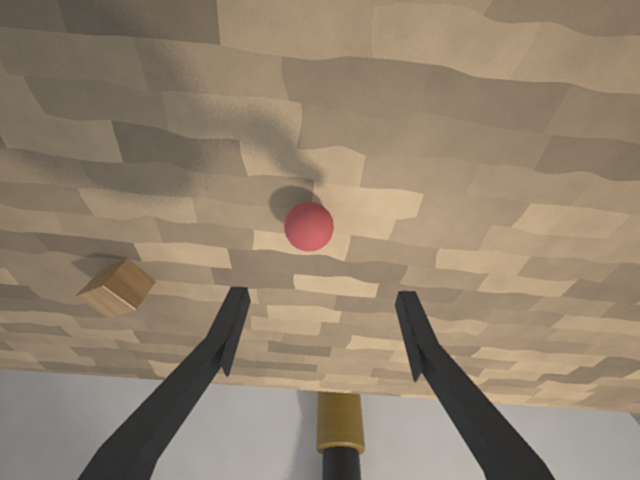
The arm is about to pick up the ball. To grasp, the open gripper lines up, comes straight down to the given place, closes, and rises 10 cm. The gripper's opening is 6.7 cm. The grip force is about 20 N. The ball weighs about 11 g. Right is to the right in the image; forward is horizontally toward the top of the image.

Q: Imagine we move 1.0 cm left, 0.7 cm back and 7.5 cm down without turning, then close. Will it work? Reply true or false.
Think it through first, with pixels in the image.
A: Open fingertips: (263, 217) and (357, 219)
Their height above the table: 0.2 cm
Way in: clear.
The fingers overlap it by 3.0 cm from their tips.
Width at the pads: 3.2 cm
Once gripped, the pads press on it head-on.
Weight: about 11 g
Center of mass: (309, 226), 0.2 cm horizontally from the middle of where it's gripped
The pads can hold that.
Answer: true
